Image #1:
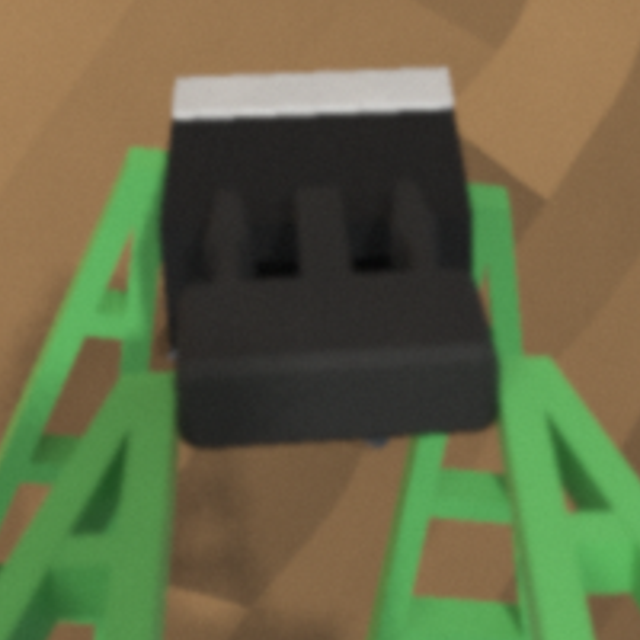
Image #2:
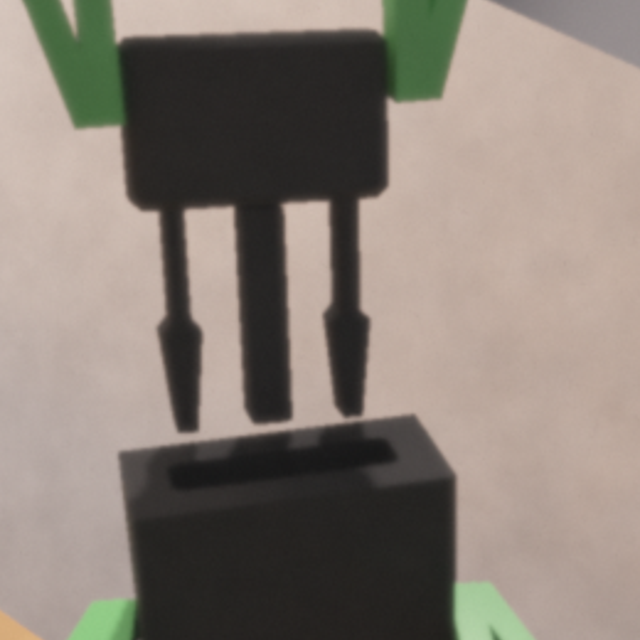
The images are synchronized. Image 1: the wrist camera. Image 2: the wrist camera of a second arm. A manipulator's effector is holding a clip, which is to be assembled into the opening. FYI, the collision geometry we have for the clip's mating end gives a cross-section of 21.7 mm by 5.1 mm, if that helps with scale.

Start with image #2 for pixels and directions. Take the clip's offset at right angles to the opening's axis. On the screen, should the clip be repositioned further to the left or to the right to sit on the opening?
It should be repositioned further to the right.

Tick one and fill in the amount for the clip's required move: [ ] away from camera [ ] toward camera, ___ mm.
Toward camera, 9.3 mm

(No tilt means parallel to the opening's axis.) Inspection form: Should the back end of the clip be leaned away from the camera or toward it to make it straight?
The back end should be leaned 7° toward the camera.

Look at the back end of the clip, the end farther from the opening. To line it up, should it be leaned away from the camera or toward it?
Toward it

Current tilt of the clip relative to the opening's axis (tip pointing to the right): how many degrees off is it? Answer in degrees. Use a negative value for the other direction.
-1

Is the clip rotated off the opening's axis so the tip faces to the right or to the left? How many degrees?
left, 1 degree
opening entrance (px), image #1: (318,284)
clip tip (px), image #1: (318,209)
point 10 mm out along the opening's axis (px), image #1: (320,340)
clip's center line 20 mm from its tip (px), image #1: (327,298)
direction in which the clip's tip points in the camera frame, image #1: [-0.07, -0.39, 0.92]
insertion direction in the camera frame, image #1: [-0.04, -0.50, 0.87]
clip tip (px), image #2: (268,417)
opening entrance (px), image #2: (283,463)
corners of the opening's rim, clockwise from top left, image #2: (165,464), (385,436), (401,462), (172,493)
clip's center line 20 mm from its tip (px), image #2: (259,227)
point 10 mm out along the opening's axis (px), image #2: (277,371)
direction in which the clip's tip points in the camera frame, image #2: [0.03, 0.94, 0.35]
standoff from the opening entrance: 0.8 mm
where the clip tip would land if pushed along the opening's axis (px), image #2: (268,424)
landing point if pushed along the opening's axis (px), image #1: (318,205)
